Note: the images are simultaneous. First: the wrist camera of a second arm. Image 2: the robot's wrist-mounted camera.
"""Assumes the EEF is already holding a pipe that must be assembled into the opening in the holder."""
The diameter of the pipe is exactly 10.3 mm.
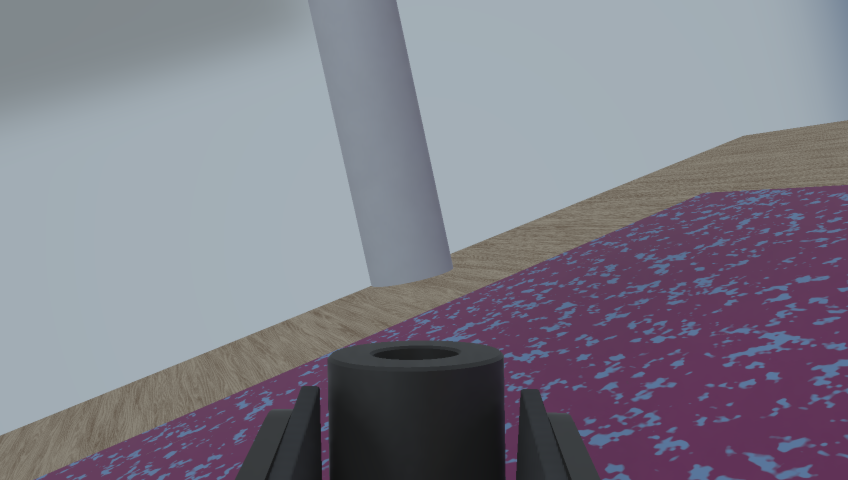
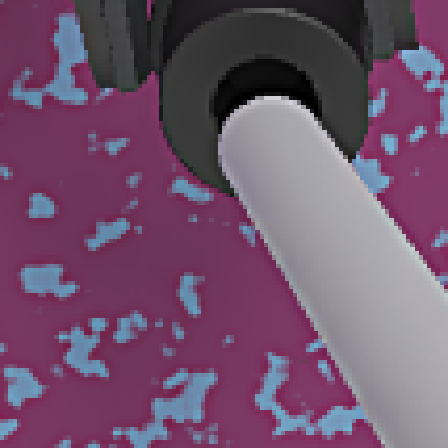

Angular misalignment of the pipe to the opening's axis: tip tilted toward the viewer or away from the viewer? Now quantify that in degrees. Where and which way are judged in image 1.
4 degrees away
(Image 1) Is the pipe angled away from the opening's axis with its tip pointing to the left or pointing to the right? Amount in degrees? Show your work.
Tip at (412, 276)
20 mm back along its center line: (377, 115)
If it were straight, that would be at (409, 113)
The difference has a component of 32.3 px to the left
At about 8.22 px/mm, that's 32.3 / 8.22 = 3.9 mm
Its rear end leans asin(3.9 / 20) = 11° that way, so its tip points to the right
Answer: 11 degrees right
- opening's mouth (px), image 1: (415, 352)
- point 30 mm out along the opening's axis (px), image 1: (412, 107)
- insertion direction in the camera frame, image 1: [0.02, 1.00, 0.00]
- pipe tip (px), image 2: (271, 147)
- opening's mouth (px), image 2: (266, 108)
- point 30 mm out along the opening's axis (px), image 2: (272, 240)
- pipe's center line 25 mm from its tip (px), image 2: (328, 233)
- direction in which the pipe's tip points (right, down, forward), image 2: [-0.37, -0.38, 0.85]
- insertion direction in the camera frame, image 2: [-0.18, -0.49, 0.85]
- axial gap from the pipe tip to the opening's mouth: 9.3 mm
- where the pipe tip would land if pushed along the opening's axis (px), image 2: (269, 110)
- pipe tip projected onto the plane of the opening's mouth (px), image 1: (413, 352)
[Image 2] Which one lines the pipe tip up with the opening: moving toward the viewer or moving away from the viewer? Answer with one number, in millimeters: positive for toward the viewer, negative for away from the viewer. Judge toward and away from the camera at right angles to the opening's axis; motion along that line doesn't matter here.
0.2
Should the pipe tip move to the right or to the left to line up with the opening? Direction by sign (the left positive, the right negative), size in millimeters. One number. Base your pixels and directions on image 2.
0.3
